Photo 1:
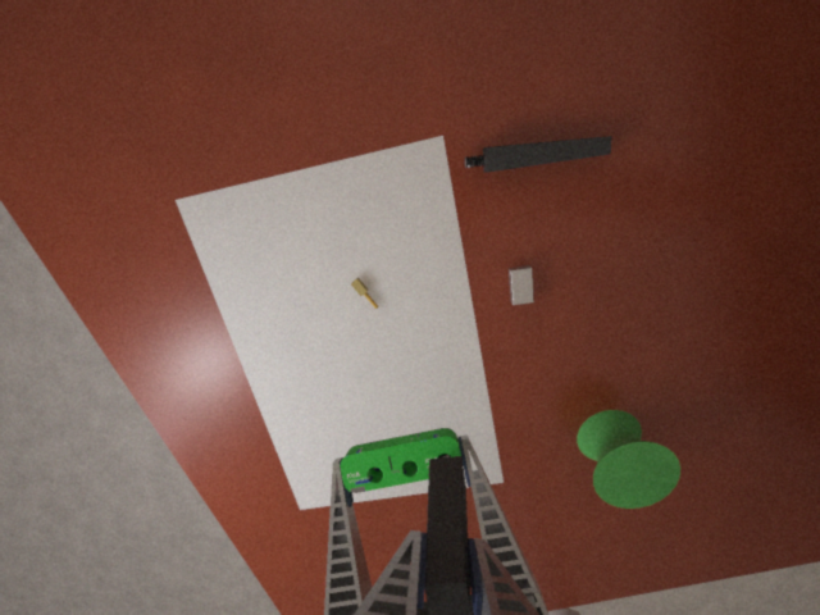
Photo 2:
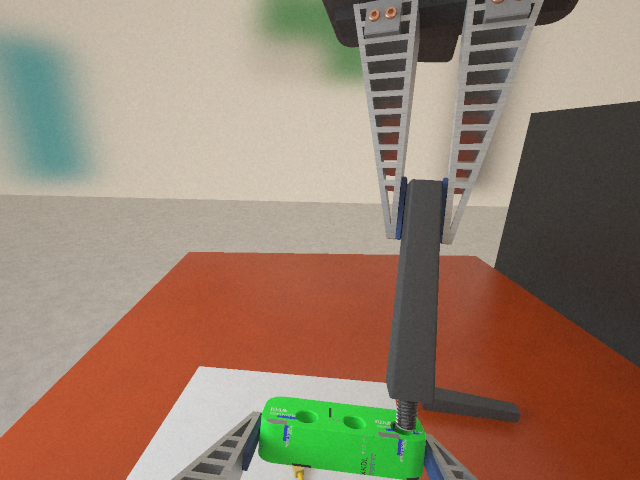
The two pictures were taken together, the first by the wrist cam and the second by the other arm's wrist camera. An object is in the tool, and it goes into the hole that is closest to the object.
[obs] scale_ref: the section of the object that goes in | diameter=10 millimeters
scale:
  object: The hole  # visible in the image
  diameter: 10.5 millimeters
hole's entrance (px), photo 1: (445, 461)
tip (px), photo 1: (447, 462)
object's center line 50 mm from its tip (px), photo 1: (447, 501)
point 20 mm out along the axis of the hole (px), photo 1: (445, 475)
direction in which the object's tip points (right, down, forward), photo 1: [0.10, 0.00, 1.00]
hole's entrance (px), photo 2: (402, 427)
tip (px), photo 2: (405, 425)
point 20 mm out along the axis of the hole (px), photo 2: (405, 386)
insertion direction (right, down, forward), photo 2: [-0.10, 0.99, -0.02]
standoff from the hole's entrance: 1 mm
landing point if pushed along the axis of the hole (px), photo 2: (405, 428)
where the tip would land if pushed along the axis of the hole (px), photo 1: (447, 461)

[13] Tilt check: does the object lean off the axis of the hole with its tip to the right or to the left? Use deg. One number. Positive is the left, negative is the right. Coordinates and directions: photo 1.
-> -1

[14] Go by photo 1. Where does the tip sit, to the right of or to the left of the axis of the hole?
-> right

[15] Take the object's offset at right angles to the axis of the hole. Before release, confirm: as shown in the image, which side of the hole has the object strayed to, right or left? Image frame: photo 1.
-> Right

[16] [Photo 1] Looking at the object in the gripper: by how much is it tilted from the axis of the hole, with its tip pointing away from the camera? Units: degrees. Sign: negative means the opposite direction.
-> 0
